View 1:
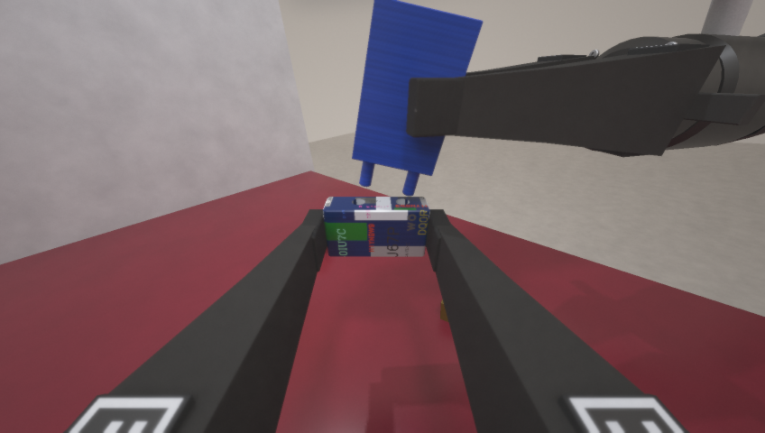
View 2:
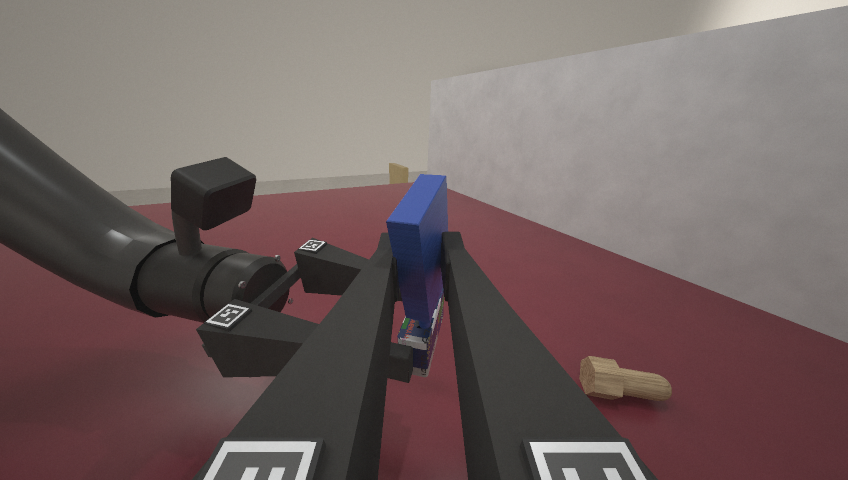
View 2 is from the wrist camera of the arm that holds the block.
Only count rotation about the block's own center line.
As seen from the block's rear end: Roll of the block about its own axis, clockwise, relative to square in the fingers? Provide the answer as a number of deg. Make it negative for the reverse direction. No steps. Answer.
19
